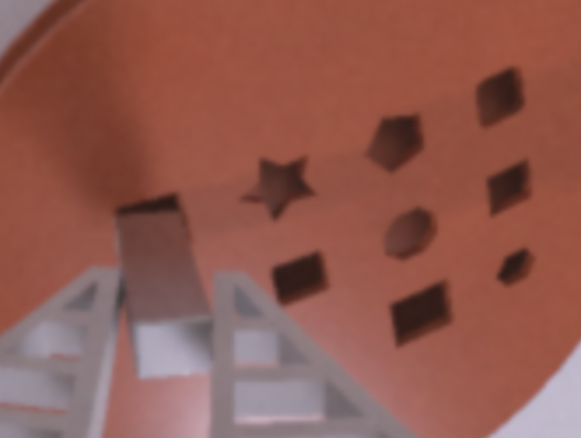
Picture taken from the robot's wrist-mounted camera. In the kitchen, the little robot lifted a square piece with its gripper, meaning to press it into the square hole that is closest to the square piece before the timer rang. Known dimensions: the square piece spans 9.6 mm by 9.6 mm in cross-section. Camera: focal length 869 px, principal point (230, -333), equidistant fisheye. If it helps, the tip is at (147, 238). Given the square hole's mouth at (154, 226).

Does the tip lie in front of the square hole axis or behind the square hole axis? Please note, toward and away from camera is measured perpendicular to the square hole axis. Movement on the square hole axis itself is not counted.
in front

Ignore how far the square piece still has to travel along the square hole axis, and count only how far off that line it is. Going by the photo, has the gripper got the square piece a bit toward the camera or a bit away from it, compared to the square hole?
A bit toward the camera, 2 mm.

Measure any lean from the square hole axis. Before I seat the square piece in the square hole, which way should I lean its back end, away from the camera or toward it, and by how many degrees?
Away from the camera, by 3 degrees.

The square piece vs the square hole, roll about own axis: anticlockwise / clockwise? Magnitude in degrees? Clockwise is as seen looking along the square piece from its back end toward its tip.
clockwise, 11°

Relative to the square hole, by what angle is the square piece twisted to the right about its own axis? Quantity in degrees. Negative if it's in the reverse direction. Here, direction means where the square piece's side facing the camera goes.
11

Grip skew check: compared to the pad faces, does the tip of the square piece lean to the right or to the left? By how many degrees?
left, 11°

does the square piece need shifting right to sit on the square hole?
yes

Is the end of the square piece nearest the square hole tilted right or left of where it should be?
right

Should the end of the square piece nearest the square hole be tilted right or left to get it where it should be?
left

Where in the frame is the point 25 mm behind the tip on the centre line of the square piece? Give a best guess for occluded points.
(170, 334)

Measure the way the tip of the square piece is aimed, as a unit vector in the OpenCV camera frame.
[-0.20, 0.11, 0.97]

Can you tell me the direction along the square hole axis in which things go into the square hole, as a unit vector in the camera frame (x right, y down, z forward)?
[-0.31, 0.09, 0.95]

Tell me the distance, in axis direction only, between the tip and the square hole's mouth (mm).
5 mm

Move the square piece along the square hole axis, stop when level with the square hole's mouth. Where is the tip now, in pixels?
(140, 222)

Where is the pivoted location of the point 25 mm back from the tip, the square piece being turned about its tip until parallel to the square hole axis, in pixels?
(194, 333)

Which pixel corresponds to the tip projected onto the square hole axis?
(161, 242)

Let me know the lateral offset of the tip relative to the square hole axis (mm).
2 mm
